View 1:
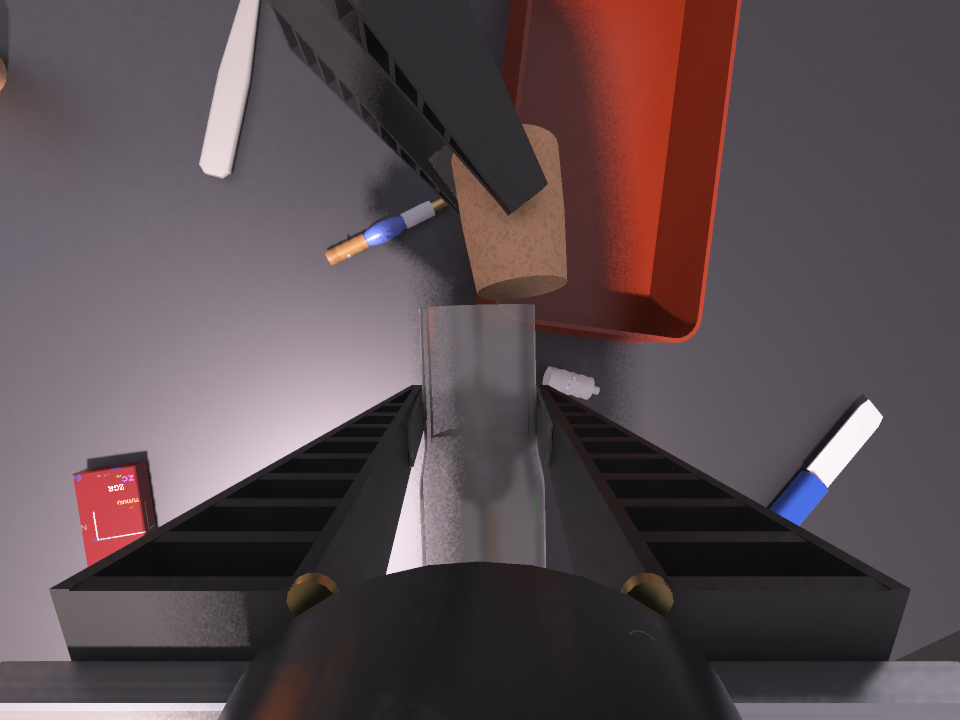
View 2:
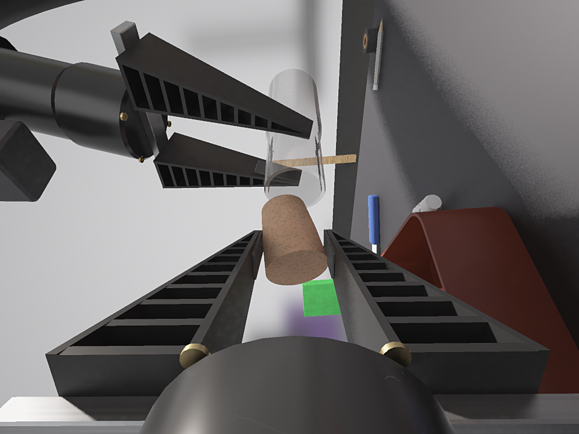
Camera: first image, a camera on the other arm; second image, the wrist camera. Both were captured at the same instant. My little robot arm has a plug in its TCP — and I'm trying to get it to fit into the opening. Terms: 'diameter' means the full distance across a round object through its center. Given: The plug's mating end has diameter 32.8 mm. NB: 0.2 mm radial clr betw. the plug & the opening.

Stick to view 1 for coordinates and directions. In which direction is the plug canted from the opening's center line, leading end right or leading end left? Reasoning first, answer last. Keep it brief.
Leading end at x=521, y=288
20 mm back along its center line: x=513, y=227
If it were straight, that would be at x=520, y=224
The difference has a component of 6.4 px left
At about 3.16 px/mm, that's 6.4 / 3.16 = 2.0 mm
Its tail end leans asin(2.0 / 20) = 6° that way, so its leading end points right
=> Right
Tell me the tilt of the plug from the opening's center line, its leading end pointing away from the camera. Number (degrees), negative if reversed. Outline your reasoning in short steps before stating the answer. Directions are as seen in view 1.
Leading end at x=521, y=288
20 mm back along its center line: x=513, y=227
If it were straight, that would be at x=520, y=224
The difference has a component of 2.2 px farther from the camera
At about 0.67 px/mm, that's 2.2 / 0.67 = 3.3 mm
Its tail end leans asin(3.3 / 20) = 9° that way, so its leading end points closer to the camera
=> -9
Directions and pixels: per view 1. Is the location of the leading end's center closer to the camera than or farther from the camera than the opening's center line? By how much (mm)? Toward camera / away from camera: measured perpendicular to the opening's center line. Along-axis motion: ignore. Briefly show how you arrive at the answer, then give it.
View 1: leading end at x=521, y=288, opening at x=477, y=306
View 2: leading end at x=283, y=210, opening at x=295, y=190
Let g be the gap along the axis, d the offset away from view 1's camera, and s the offset to the right in view 1
s ≈ 14.6 mm
In view 1 it looks 5.3 mm out along the axis: 1.0 g - 0.03 d = 5.3
In view 2 it looks -7.7 mm across the axis (right is positive): 0.98 d - 0.2 s = -7.7
Solving: g = 5.2 mm, d = -4.9 mm
=> Closer, 4.9 mm
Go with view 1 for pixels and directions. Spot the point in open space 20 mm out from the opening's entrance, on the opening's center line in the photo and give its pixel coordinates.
x=475, y=245
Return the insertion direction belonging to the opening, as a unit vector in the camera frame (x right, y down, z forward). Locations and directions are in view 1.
[0.03, 1.00, 0.09]
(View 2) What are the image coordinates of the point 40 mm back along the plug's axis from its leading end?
x=296, y=262
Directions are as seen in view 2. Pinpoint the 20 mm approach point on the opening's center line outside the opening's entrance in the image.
x=295, y=215
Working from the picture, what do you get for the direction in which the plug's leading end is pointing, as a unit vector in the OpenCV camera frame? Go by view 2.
[-0.19, -0.73, 0.65]
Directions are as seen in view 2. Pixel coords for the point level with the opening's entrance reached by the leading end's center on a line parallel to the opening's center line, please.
x=283, y=204
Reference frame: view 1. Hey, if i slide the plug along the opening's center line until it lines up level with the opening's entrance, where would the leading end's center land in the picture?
x=522, y=304
